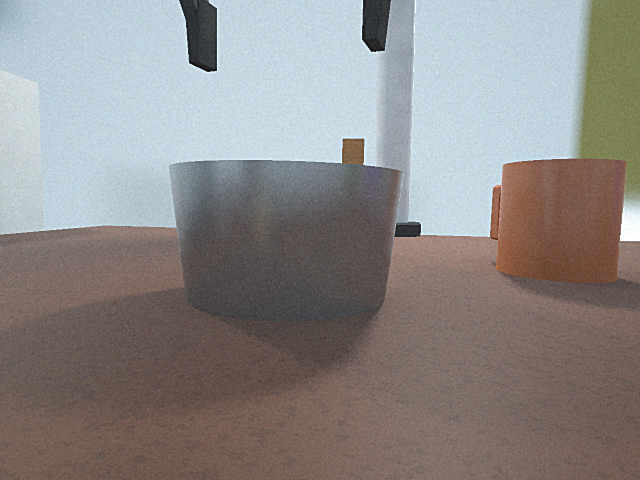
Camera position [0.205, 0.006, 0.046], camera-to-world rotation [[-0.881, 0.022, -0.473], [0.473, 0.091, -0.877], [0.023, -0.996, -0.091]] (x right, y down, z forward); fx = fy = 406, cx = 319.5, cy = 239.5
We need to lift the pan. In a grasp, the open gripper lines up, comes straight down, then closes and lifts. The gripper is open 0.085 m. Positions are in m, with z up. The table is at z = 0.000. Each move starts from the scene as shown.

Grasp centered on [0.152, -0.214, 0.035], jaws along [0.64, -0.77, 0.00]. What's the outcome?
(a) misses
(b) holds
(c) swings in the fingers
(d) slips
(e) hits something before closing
b

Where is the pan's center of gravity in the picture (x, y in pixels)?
[293, 243]

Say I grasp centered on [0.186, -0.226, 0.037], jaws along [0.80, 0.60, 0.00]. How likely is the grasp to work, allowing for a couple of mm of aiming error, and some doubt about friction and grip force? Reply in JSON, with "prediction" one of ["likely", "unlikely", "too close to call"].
{"prediction": "unlikely"}

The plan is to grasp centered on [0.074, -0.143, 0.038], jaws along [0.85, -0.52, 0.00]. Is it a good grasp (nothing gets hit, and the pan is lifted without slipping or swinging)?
Yes

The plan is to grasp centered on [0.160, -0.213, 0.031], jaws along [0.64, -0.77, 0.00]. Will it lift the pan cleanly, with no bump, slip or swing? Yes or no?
Yes

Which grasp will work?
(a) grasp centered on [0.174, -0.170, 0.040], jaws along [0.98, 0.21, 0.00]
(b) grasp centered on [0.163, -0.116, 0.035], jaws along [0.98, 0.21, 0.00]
(a)

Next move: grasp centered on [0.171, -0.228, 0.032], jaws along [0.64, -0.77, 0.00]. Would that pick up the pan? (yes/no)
yes
